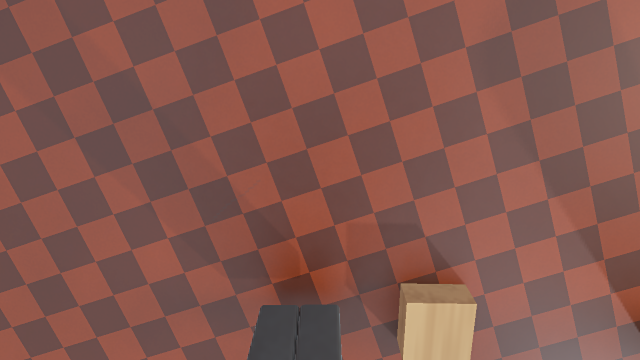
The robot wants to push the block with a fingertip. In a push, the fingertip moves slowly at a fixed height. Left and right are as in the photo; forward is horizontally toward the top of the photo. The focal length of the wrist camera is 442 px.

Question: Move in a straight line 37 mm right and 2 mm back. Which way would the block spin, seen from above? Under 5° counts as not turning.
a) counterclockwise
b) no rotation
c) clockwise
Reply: b

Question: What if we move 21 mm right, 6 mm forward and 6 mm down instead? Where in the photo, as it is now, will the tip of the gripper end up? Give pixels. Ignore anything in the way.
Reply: [362, 291]

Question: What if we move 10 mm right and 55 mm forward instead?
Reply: [330, 155]
